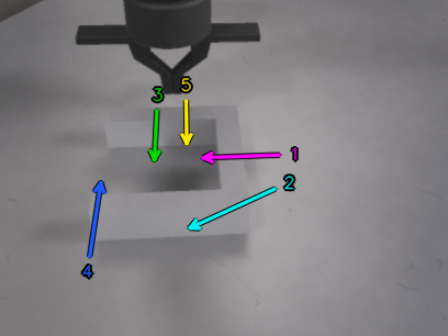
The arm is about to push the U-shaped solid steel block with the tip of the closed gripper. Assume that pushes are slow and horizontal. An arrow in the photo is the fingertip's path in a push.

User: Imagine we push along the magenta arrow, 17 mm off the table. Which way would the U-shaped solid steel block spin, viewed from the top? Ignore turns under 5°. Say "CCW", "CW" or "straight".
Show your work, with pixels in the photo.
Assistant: The push goes from (279, 154) to (203, 157).
In the photo, it goes mostly left.
The center of mass is at (188, 165). Projected to the push's height, it's at (188, 158).
The push's line passes through the center of mass.
Pushing left, through the center of mass, slides it with almost no turn.
Answer: straight
